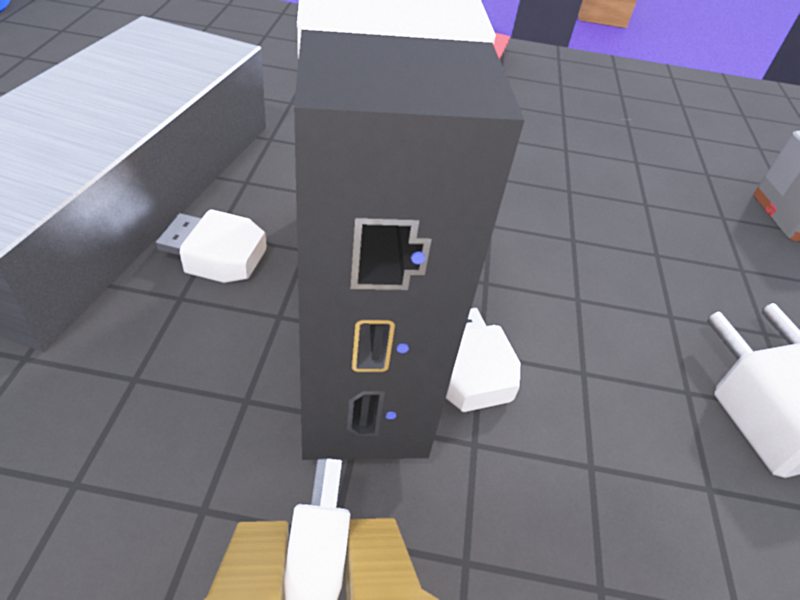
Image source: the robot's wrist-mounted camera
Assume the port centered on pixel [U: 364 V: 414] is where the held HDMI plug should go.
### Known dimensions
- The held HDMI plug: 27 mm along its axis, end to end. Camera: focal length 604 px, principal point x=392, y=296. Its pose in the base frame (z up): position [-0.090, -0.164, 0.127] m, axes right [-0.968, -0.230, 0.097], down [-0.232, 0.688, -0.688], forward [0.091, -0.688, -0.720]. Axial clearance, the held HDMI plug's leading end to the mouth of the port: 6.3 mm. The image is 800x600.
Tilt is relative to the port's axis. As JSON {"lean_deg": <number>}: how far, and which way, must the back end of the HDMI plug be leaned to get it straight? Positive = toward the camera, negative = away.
{"lean_deg": 18}

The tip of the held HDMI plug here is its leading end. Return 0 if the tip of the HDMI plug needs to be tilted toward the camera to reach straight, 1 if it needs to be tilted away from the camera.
1

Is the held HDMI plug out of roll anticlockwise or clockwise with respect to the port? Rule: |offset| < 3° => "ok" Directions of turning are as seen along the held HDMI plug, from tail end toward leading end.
ok

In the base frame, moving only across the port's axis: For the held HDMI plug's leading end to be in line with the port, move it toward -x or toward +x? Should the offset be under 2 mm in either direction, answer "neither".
-x

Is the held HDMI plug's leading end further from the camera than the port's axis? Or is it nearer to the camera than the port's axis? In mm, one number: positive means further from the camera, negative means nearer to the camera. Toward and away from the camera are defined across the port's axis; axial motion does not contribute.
7.8

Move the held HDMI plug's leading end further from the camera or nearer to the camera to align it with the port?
Nearer

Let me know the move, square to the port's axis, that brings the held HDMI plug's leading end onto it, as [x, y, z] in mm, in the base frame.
[-6.4, -2.0, 8.2]

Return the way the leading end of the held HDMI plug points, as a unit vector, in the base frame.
[0.16, -0.94, 0.31]

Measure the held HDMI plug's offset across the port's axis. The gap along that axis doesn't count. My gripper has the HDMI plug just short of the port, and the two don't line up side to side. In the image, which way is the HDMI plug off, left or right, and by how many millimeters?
Left, 7.1 mm

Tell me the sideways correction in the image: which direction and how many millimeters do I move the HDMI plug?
Right, 7.1 mm

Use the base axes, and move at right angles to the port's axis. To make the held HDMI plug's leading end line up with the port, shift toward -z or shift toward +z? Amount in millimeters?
+z, 8.2 mm

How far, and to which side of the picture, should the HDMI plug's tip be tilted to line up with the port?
8° to the left
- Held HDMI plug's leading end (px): x=329, y=464
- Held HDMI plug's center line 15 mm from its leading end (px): x=318, y=545
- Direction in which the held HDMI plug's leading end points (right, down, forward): [0.09, -0.90, 0.43]
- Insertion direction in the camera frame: [-0.07, -0.73, 0.68]
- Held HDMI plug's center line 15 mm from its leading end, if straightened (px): x=329, y=540
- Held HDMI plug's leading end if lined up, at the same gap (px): x=365, y=443
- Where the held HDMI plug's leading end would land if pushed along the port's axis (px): x=329, y=436
